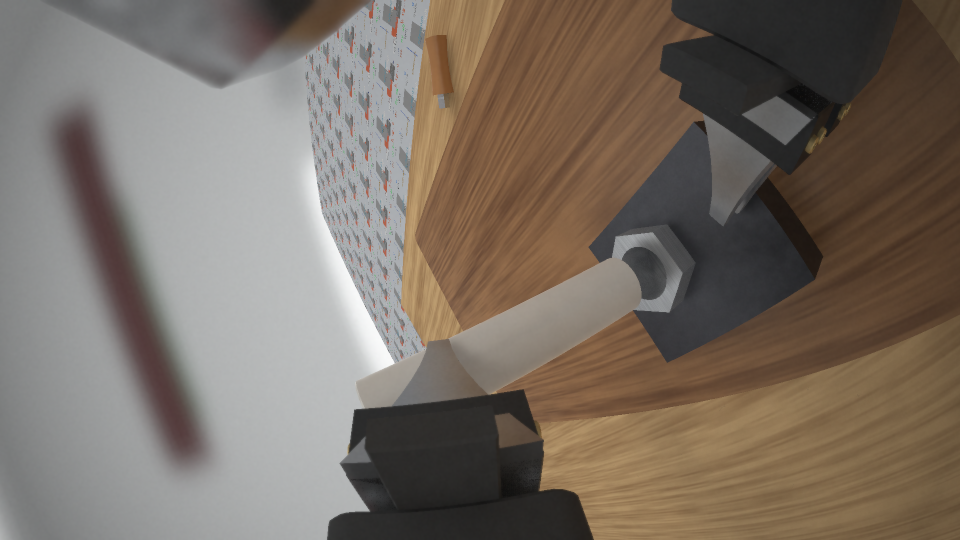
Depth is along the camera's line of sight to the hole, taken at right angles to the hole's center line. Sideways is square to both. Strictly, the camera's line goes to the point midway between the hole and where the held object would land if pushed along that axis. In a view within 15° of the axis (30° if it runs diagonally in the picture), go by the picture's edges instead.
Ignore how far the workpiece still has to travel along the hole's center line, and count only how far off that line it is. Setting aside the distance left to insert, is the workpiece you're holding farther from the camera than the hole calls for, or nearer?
Farther
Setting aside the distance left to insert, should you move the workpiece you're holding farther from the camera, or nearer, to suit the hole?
Nearer
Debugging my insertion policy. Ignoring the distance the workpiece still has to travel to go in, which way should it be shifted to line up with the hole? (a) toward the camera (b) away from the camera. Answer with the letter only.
a
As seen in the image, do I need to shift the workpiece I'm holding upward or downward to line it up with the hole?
downward
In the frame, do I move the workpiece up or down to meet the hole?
down
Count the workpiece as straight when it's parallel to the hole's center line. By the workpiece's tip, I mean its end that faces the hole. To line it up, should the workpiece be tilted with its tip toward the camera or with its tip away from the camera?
Tilt it 9.4° with its tip away from the camera.
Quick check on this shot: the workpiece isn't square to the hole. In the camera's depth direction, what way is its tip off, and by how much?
Toward the camera, 9.4°
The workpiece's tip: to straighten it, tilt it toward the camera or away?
Away, by 9.4°.
